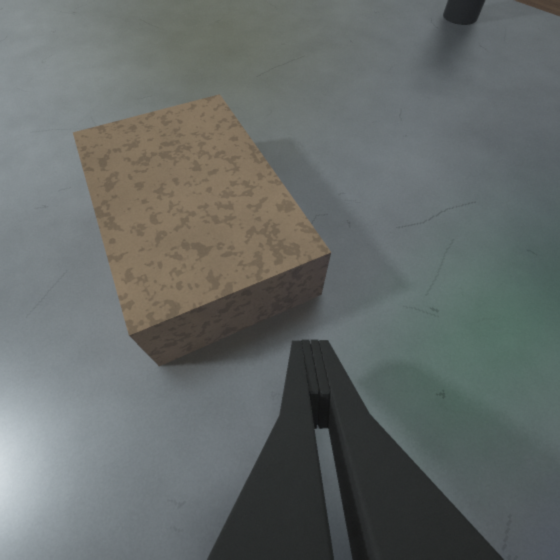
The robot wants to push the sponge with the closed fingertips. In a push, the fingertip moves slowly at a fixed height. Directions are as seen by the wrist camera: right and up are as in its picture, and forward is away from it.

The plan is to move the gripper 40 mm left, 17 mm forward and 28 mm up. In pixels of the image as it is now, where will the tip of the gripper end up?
[193, 266]

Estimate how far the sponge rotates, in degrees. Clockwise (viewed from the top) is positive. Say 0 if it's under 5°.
11
